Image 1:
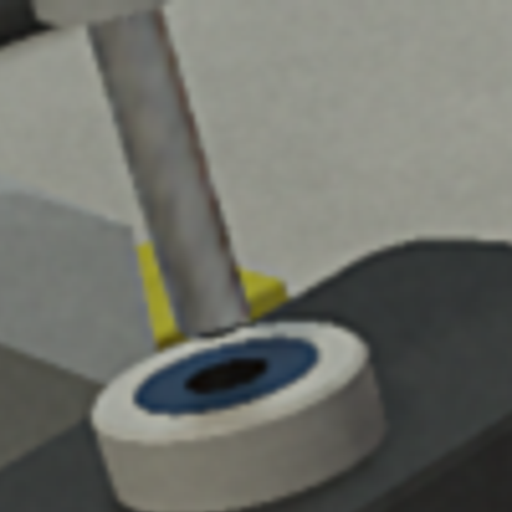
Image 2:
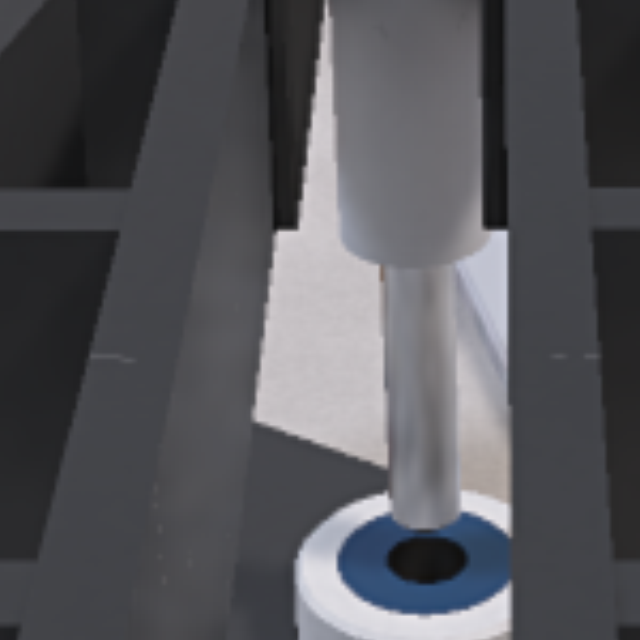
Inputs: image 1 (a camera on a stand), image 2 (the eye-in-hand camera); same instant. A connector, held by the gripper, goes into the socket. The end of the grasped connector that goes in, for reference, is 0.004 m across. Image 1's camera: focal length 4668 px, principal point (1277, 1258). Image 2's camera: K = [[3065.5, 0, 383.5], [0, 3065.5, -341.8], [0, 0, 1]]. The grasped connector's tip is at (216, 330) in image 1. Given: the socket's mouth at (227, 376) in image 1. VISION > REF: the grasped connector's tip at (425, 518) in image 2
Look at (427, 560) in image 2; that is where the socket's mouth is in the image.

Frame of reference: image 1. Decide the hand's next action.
It's lined up and straight, so push it straight in.
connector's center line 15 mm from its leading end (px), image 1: (134, 54)
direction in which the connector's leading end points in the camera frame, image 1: [0.16, 0.83, 0.53]
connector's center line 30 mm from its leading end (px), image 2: (408, 27)
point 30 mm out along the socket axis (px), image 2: (413, 75)
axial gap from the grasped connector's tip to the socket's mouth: 2.6 mm
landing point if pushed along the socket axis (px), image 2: (426, 557)
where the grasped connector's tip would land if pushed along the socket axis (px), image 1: (230, 375)
